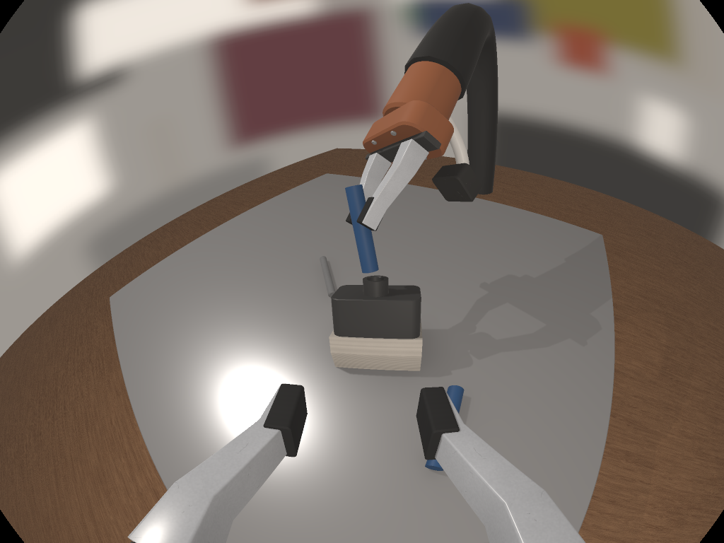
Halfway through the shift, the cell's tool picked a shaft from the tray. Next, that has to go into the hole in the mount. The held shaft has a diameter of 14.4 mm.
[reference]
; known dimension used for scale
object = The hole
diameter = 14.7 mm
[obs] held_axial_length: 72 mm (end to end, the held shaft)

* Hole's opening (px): (375, 278)
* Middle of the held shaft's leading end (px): (370, 270)
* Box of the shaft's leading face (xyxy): [362, 268, 378, 273]
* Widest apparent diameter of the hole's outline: 17 px
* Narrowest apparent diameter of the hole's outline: 4 px
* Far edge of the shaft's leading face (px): (370, 268)
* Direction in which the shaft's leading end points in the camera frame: [0.19, 0.95, 0.23]
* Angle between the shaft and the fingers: 40 deg
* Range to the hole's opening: 23.2 cm
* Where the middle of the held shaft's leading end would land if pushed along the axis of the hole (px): (370, 279)
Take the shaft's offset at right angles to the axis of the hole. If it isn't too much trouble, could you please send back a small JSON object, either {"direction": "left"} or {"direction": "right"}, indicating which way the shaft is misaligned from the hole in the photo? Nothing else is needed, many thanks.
{"direction": "left"}
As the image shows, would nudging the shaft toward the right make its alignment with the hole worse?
No
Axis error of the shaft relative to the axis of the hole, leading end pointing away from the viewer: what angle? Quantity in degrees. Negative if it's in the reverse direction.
1
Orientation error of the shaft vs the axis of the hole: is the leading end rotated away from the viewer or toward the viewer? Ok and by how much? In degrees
1 deg away
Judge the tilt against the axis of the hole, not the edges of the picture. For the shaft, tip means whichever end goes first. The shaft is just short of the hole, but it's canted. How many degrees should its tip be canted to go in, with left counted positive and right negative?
+9°
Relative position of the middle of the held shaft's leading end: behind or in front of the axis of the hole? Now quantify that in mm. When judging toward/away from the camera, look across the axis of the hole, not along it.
Unclear from this view: probably between 12 mm in front and 3 mm behind. A closer look or another angle would help.
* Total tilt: 9 deg
